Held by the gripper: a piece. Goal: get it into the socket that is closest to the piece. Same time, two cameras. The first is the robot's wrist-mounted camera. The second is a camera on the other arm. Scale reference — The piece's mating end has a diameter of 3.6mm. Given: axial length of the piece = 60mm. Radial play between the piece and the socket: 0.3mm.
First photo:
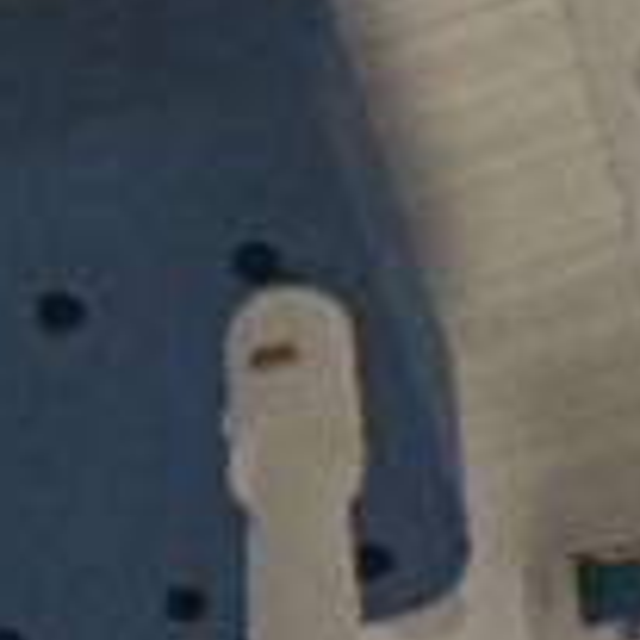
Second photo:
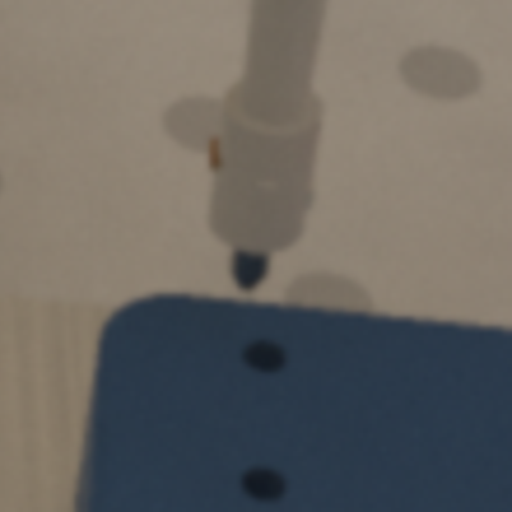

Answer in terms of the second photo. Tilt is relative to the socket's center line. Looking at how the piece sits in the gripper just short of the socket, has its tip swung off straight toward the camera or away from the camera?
Its tip has swung 3° toward the camera.

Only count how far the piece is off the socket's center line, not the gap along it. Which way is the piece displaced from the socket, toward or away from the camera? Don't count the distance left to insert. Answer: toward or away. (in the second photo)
away

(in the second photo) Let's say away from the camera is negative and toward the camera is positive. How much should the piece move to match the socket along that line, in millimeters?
+2.9 mm

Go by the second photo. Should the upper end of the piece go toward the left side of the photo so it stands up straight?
No

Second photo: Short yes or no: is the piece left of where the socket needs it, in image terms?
Yes

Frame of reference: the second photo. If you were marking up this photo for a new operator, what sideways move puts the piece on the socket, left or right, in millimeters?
Right, 3.0 mm
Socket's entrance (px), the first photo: (256, 263)
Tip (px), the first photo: (286, 274)
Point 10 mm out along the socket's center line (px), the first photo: (252, 353)
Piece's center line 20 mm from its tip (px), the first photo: (296, 465)
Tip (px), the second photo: (246, 286)
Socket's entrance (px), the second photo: (264, 356)
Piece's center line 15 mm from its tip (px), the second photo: (266, 154)
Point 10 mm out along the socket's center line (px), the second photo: (281, 277)
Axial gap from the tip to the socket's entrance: 5.4 mm
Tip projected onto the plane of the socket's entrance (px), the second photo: (238, 328)
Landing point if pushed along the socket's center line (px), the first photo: (287, 227)
